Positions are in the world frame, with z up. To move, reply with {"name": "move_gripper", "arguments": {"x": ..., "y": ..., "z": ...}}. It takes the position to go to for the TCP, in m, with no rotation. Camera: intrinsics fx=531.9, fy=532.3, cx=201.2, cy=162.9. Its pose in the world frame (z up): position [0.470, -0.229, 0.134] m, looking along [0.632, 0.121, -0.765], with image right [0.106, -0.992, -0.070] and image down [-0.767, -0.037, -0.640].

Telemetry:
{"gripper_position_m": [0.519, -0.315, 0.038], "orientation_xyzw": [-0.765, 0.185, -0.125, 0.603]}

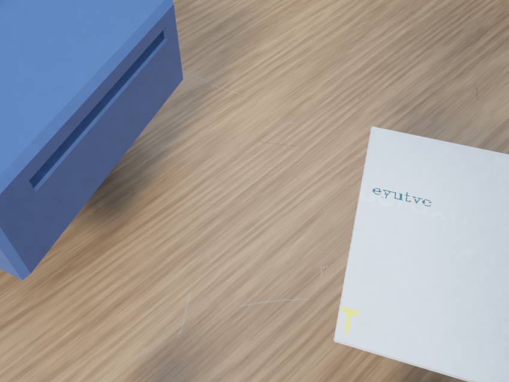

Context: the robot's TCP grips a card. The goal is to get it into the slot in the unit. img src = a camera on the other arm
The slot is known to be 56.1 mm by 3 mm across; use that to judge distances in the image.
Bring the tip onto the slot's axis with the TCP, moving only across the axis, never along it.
{"name": "move_gripper", "arguments": {"x": 0.523, "y": -0.316, "z": 0.043}}
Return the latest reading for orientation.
[-0.765, 0.185, -0.125, 0.603]
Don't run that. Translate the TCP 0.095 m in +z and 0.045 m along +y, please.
{"name": "move_gripper", "arguments": {"x": 0.519, "y": -0.270, "z": 0.133}}
